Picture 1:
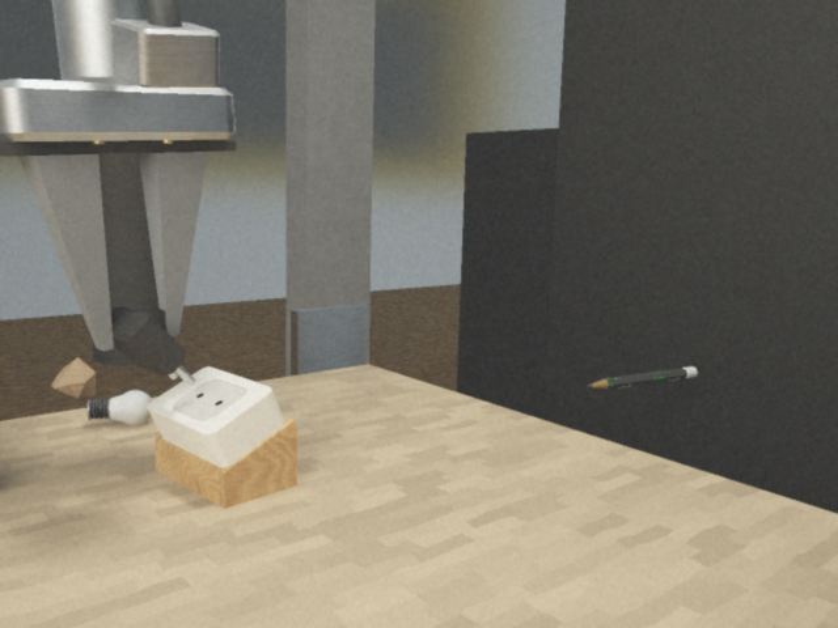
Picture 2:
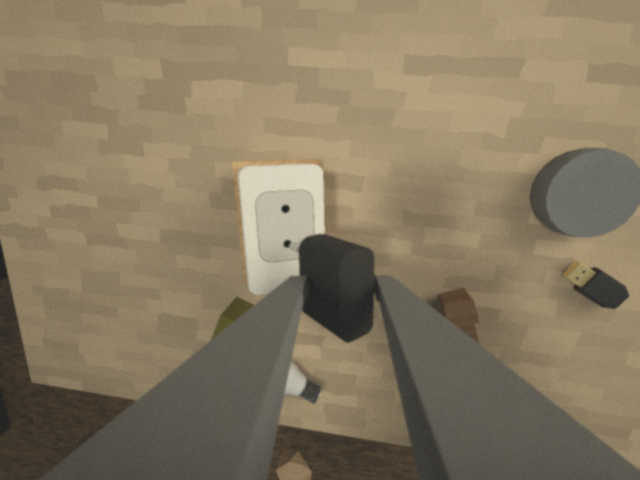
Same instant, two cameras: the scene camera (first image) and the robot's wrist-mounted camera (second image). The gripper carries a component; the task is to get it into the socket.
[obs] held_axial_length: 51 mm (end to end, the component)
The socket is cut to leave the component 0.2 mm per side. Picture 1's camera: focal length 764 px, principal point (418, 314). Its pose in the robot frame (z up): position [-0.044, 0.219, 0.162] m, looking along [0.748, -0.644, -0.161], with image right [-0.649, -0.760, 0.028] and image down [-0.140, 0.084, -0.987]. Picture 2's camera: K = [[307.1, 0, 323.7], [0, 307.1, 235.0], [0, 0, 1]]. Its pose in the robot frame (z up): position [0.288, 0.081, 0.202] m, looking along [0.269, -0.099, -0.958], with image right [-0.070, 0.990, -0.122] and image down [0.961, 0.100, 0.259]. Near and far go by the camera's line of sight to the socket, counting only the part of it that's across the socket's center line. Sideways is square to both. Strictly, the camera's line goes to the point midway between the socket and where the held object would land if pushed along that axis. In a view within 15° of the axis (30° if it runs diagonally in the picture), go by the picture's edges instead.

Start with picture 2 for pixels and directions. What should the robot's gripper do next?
Swing the component's rear end 19.9° left, pivoting on its tip. Shift the component 2 mm left and 18 mm up in the image. Then guide it straight in.
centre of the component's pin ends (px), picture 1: (184, 379)
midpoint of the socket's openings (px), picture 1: (209, 399)
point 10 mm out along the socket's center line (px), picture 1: (202, 383)
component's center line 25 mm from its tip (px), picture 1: (153, 351)
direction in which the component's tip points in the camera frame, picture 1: [0.46, 0.65, 0.61]
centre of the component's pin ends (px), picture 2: (293, 263)
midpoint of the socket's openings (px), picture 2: (286, 226)
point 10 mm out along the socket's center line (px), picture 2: (290, 230)
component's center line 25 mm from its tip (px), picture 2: (322, 278)
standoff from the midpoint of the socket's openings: 9 mm
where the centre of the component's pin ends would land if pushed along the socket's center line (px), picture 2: (290, 258)
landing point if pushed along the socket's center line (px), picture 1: (190, 393)

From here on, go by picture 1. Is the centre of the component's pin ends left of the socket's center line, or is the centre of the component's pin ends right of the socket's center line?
left

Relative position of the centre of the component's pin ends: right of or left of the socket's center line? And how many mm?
8 mm left
